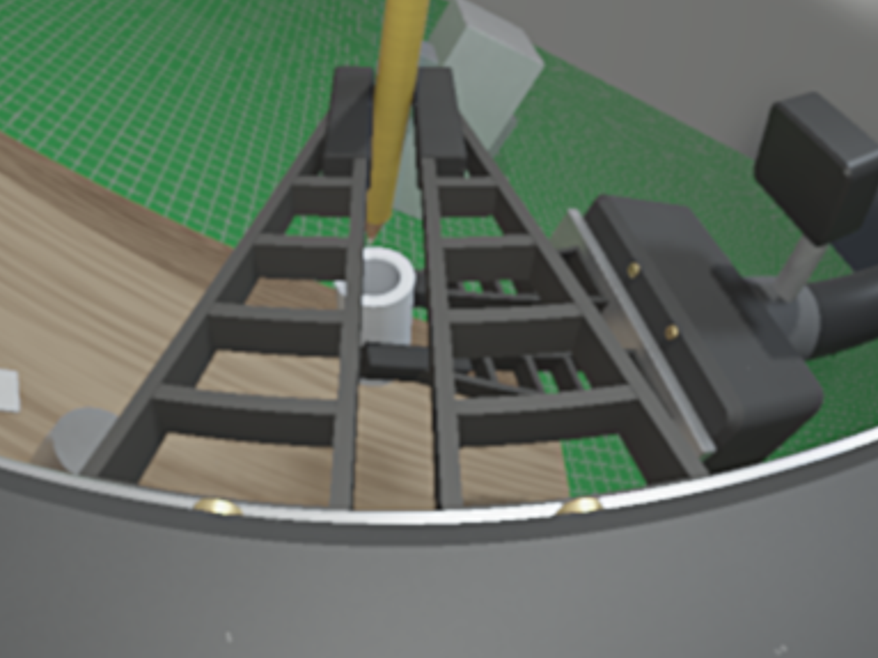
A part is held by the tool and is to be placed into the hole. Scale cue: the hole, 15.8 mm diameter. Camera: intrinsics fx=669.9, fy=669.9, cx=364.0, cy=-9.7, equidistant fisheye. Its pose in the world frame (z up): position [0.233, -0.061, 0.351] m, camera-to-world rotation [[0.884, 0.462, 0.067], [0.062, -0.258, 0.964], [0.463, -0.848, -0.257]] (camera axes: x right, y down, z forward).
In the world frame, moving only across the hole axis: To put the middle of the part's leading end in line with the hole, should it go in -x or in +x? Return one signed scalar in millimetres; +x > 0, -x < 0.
1.2
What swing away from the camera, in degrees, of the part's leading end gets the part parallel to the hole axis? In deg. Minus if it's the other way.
-8.5
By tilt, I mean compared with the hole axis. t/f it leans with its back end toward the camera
true
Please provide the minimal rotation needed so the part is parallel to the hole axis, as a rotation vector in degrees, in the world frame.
[-7, -6, -5]
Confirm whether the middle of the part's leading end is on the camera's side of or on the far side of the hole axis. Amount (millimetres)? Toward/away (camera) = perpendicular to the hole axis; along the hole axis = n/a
2.4 mm to the far side
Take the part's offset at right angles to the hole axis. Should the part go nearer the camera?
Yes
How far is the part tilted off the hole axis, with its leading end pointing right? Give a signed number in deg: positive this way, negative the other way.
-5.6
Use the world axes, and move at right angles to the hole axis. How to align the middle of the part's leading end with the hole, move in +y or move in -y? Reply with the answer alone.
-y
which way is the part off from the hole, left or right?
left
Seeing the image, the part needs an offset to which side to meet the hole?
The right
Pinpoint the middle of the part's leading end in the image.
(370, 242)
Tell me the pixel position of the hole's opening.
(374, 276)
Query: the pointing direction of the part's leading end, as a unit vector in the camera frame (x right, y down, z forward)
[-0.09, 0.84, 0.53]
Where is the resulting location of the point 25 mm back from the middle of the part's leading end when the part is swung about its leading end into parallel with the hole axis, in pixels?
(370, 177)
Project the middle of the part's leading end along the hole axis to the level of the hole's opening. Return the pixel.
(370, 270)
